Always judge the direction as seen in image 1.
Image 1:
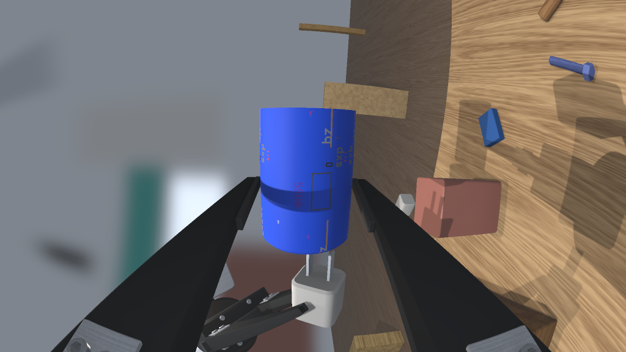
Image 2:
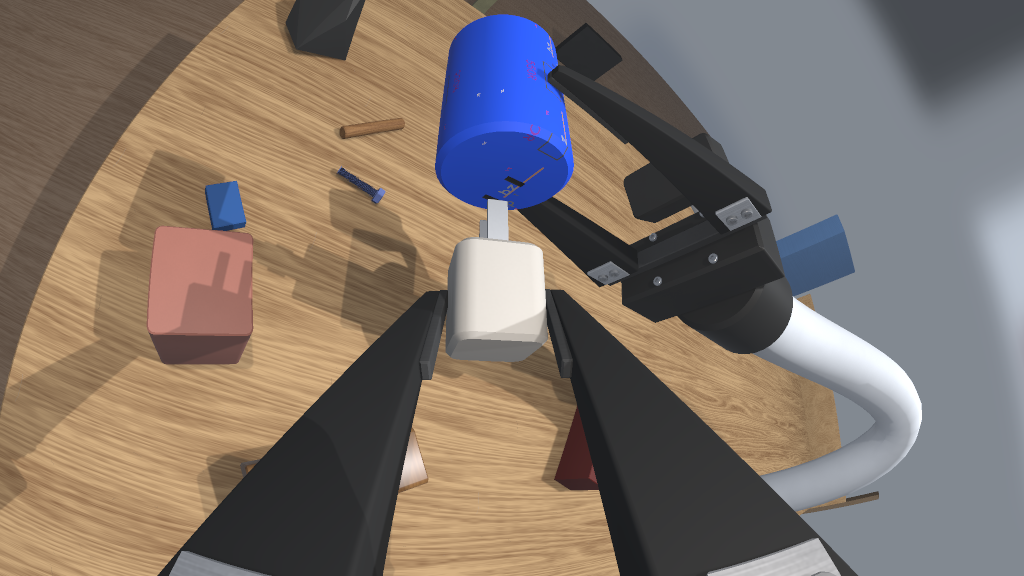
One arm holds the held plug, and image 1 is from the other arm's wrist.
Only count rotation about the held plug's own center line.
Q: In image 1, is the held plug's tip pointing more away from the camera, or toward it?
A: Toward

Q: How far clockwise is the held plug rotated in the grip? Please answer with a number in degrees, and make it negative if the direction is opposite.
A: -13
